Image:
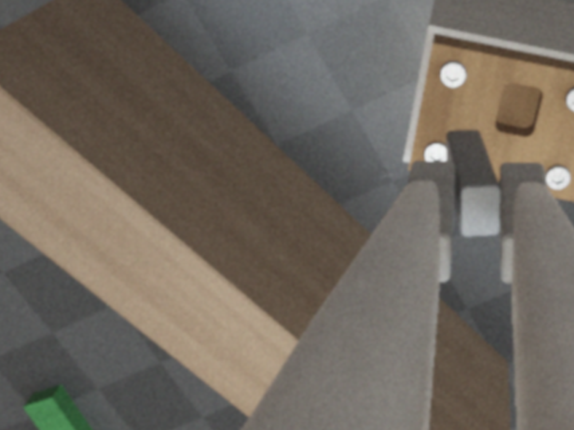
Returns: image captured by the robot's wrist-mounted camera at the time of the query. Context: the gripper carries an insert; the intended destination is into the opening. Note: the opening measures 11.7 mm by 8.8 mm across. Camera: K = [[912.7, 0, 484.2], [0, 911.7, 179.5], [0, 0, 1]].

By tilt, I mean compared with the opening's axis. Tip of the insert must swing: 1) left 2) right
2
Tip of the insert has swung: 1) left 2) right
1
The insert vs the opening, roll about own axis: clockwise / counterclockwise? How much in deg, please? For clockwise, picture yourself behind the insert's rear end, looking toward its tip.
11° counterclockwise
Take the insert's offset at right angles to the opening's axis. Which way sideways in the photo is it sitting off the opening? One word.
left
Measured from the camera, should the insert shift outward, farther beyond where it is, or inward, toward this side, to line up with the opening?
Inward
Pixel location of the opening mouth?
(518, 110)
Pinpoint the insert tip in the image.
(463, 152)
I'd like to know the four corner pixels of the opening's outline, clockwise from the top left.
(504, 81), (544, 89), (532, 138), (493, 130)
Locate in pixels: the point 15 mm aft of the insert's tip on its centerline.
(472, 182)
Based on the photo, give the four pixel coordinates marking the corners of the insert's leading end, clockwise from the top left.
(445, 129), (481, 128), (480, 173), (445, 175)
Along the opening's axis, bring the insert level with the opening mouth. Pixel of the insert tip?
(464, 134)
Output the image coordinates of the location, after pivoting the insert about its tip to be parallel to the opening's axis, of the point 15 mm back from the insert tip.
(461, 182)
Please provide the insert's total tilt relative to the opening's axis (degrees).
8
